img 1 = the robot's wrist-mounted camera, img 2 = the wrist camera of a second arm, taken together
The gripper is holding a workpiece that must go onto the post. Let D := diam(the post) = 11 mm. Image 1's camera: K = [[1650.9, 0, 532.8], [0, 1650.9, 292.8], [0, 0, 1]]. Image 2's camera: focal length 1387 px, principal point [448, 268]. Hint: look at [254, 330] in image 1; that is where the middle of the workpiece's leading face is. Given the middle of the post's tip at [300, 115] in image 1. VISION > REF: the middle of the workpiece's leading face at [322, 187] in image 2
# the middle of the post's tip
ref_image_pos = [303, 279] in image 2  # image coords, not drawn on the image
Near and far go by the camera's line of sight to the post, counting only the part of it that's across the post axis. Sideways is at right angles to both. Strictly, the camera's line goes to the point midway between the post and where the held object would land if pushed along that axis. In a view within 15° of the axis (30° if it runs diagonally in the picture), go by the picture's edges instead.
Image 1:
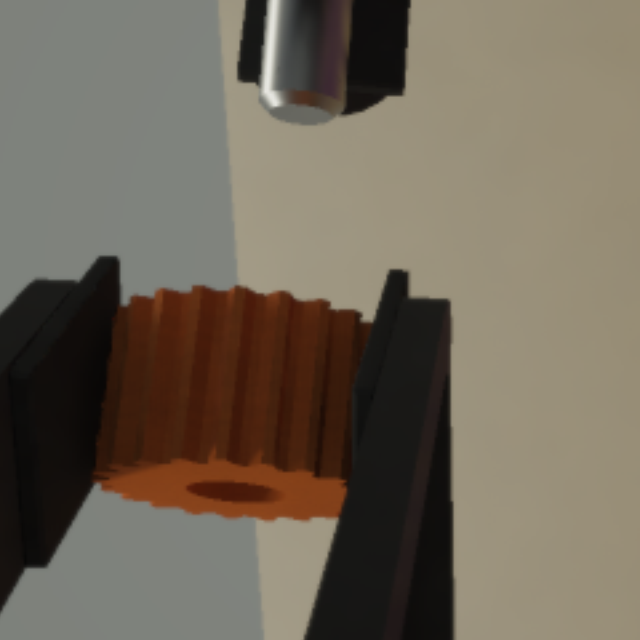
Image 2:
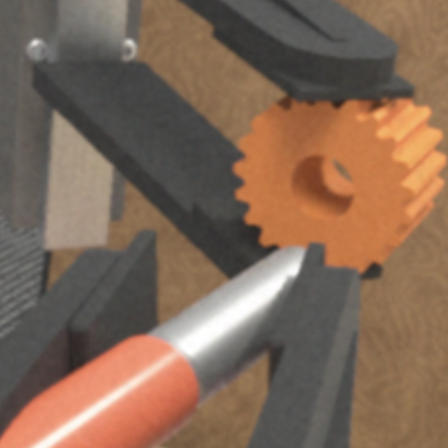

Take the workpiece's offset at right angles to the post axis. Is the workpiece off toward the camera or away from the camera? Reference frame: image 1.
toward the camera
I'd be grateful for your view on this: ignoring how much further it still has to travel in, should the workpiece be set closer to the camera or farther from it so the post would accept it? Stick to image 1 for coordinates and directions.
farther
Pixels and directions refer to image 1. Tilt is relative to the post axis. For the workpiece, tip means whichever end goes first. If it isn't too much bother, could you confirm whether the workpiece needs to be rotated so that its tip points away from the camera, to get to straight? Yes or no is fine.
No
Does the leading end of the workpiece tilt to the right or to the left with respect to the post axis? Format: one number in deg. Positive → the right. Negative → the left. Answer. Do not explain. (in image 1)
1.1
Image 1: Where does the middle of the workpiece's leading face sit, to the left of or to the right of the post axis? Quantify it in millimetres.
3 mm left
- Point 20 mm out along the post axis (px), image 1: [287, 267]
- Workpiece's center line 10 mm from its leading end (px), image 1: [244, 414]
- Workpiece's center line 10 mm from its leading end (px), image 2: [342, 169]
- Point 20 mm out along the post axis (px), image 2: [363, 237]
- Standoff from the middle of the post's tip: 31 mm
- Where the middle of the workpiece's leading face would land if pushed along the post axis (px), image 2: [226, 244]
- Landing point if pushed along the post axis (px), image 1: [276, 79]
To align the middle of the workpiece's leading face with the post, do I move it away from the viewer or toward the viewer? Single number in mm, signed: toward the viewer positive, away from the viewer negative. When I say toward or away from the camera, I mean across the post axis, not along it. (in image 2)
8
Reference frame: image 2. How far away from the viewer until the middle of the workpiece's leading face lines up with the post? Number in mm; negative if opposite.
-8
